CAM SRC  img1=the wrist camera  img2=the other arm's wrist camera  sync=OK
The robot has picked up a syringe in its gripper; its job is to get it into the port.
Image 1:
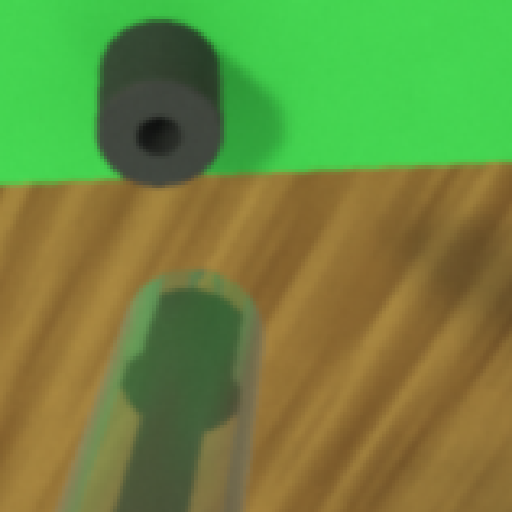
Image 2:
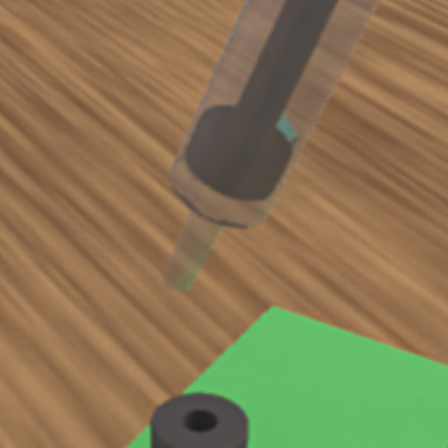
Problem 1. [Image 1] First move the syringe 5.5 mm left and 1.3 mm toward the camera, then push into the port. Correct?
Not yet. Swing the syringe's back end 5 degrees right and 21 degrees away from the camera, pivoting on its tip. Then make that move, and guide it straight in.
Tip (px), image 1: (205, 287)
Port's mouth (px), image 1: (159, 136)
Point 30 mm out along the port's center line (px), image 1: (158, 277)
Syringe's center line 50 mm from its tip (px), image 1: (166, 450)
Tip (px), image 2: (176, 282)
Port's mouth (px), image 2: (199, 420)
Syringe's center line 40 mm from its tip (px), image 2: (279, 67)
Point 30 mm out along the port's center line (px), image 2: (203, 270)
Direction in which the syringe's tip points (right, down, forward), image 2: [-0.38, 0.68, 0.62]
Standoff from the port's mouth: 30.1 mm
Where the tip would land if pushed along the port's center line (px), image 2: (174, 434)
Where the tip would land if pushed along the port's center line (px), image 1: (201, 144)
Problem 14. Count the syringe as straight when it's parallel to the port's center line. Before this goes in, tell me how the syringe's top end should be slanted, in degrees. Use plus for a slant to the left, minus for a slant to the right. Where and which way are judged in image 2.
+20°
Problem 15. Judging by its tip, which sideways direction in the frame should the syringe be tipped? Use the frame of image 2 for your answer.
Right
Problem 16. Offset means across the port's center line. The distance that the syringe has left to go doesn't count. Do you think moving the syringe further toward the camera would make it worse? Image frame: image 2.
Yes
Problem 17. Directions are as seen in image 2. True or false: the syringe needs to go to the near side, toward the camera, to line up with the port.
False
